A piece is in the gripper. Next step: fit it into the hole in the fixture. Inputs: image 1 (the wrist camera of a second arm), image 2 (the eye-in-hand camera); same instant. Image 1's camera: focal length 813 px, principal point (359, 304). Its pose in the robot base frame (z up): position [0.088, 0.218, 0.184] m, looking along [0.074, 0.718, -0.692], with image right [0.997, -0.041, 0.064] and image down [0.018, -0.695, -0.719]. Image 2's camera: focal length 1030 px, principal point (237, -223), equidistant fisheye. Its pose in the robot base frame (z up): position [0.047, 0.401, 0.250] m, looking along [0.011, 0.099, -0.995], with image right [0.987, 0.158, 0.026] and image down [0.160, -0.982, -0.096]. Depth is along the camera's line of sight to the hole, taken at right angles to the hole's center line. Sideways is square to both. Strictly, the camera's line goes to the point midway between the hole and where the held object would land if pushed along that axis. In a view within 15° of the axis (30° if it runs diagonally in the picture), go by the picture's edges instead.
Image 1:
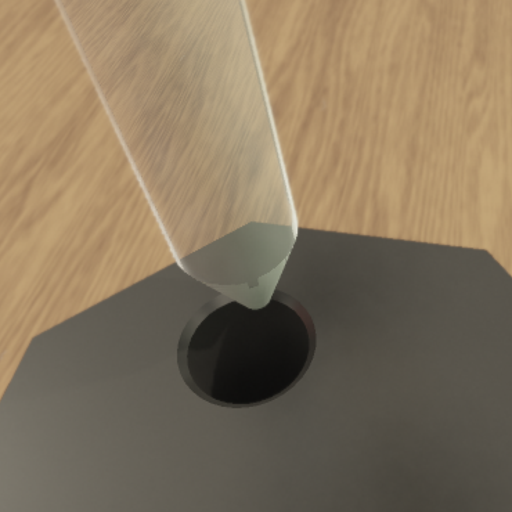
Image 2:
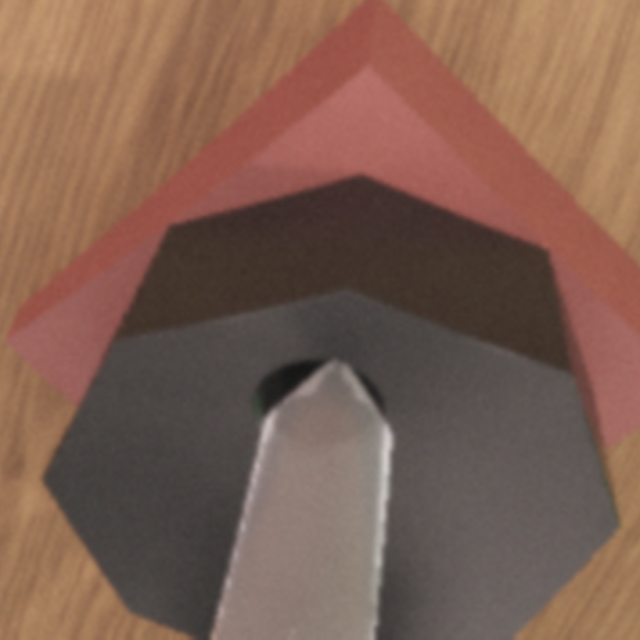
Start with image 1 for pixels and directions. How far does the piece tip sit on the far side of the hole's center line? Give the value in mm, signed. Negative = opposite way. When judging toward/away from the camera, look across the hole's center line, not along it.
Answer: 8.3

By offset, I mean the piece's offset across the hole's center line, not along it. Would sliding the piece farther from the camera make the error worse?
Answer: Yes

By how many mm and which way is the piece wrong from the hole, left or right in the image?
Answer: 4.3 mm right

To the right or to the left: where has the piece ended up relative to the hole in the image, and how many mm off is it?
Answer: To the right, 4.3 mm
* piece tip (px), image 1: (256, 297)
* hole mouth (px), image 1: (246, 344)
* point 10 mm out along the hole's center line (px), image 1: (233, 311)
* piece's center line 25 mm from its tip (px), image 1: (223, 201)
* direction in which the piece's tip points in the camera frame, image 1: [0.09, 0.55, 0.83]
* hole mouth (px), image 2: (318, 409)
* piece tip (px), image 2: (336, 372)
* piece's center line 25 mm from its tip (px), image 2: (322, 468)
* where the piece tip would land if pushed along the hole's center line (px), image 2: (336, 372)
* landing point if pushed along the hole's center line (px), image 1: (256, 297)

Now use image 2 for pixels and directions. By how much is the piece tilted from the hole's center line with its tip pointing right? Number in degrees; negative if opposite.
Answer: 0

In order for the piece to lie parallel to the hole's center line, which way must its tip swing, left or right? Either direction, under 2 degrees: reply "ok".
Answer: ok
